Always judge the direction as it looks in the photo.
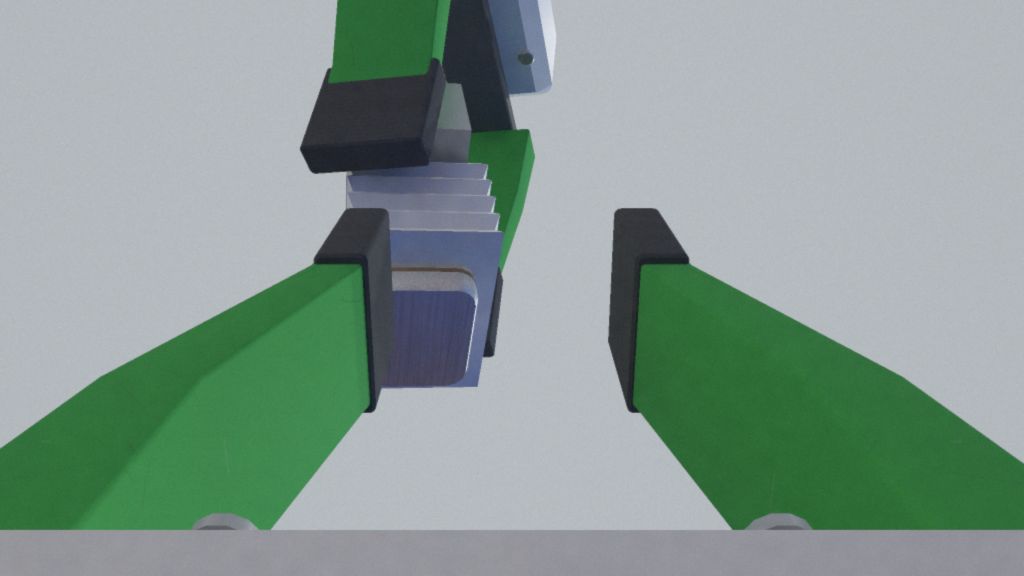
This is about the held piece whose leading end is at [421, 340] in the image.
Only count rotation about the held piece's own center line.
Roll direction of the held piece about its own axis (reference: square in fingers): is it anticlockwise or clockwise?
Clockwise

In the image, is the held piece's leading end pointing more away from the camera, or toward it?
Toward
